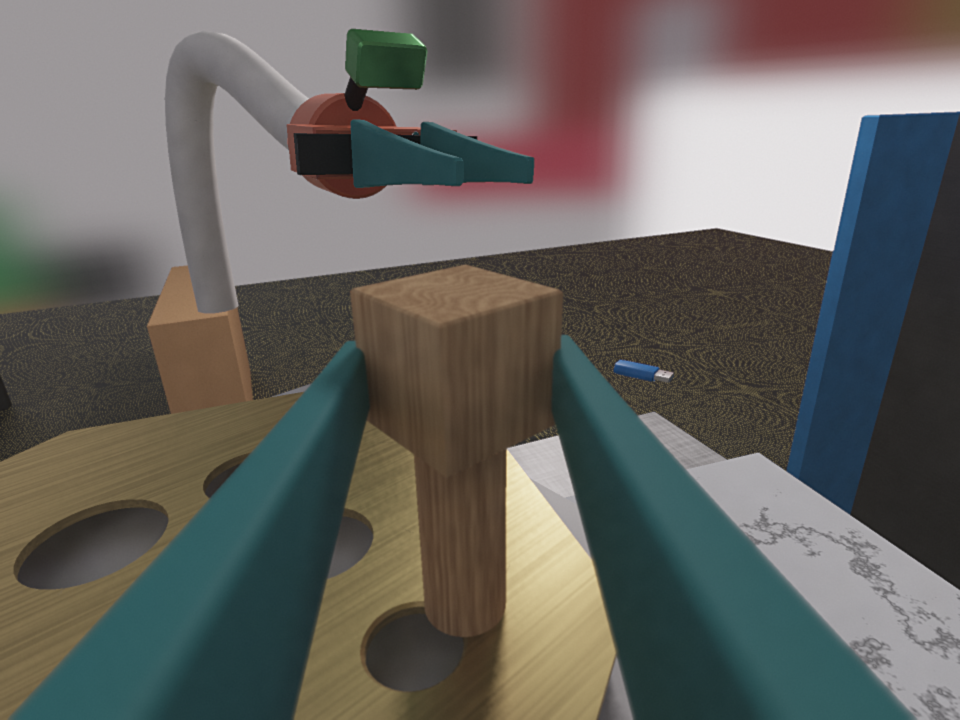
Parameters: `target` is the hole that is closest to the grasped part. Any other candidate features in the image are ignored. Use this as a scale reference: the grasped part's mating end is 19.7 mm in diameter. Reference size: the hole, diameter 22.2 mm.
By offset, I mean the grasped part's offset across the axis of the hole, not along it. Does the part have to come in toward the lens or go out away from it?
in
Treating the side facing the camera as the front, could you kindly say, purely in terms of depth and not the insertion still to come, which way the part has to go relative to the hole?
Toward the front
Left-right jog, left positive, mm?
13 mm
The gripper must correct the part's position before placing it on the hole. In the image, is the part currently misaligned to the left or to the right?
To the right
